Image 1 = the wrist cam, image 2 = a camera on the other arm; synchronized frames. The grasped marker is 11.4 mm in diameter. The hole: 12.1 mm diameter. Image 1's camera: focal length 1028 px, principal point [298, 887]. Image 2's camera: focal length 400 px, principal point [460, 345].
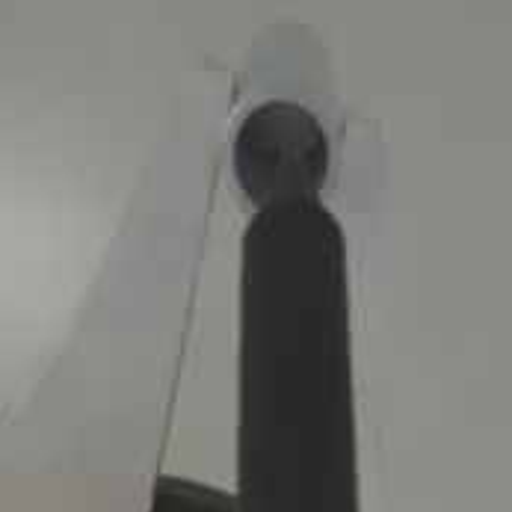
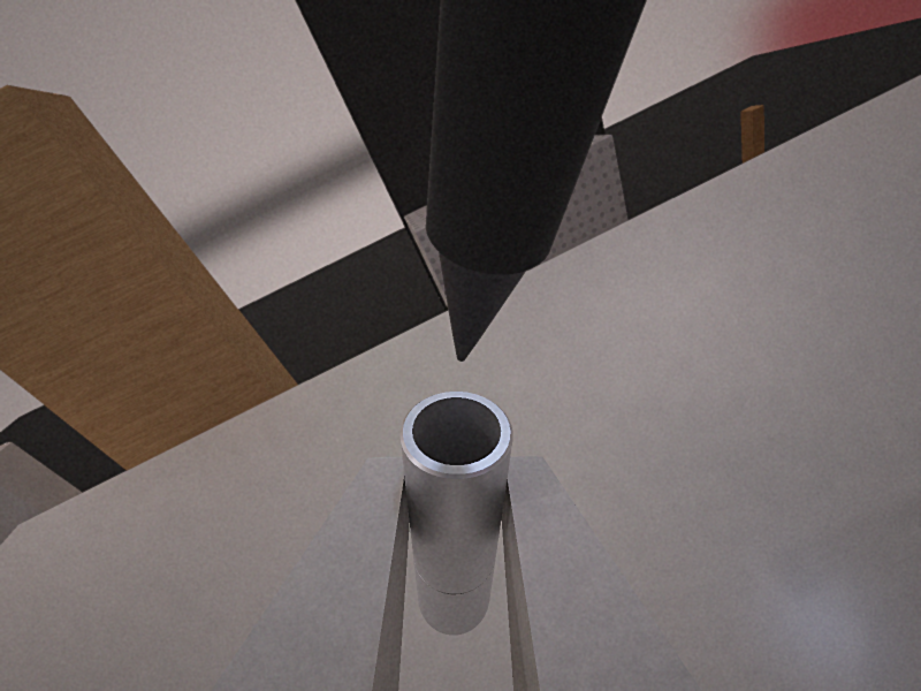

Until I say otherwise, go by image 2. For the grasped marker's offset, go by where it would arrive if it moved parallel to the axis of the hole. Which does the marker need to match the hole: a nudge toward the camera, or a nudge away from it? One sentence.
It needs a nudge toward the camera.
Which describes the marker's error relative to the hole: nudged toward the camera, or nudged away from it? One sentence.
It's nudged away from the camera.
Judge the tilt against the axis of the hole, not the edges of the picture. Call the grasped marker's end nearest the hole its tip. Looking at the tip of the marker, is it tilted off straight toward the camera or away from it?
Away
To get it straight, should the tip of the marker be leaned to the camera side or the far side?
Lean it 16° to the camera side.
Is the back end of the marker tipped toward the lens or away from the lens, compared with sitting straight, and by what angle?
Toward the lens, 16°
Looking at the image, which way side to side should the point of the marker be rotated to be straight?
Right
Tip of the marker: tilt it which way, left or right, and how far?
6° to the right
